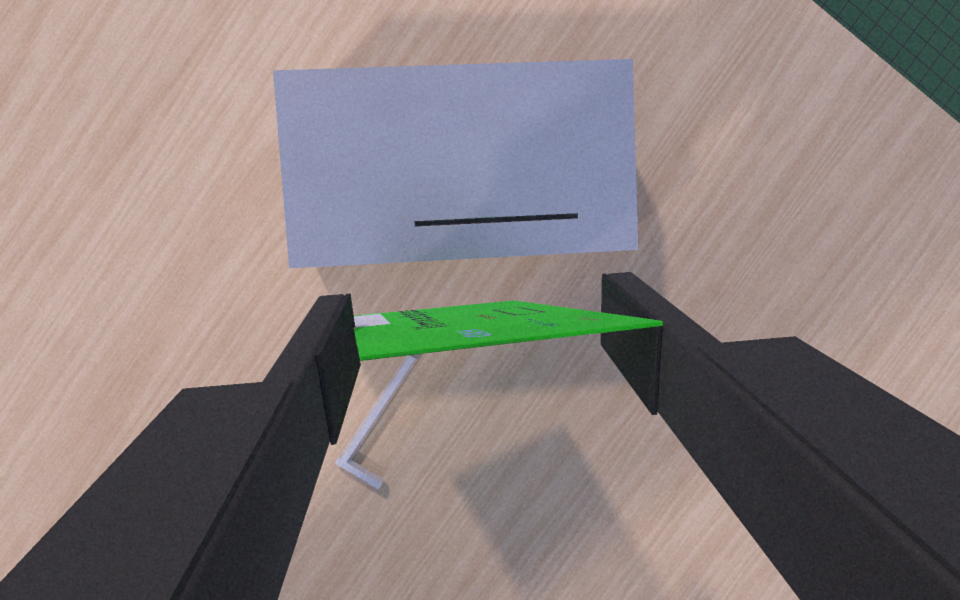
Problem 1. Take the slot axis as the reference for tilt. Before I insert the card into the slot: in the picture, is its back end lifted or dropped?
Lifted
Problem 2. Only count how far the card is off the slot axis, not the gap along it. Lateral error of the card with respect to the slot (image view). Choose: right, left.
Left
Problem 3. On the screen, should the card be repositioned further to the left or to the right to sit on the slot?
It should be repositioned further to the right.
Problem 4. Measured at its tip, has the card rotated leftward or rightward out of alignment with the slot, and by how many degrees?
Leftward, 11°
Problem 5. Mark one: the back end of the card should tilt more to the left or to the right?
left
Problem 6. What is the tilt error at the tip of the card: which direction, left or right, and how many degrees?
Left, 11°
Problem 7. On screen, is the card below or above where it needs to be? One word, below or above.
below
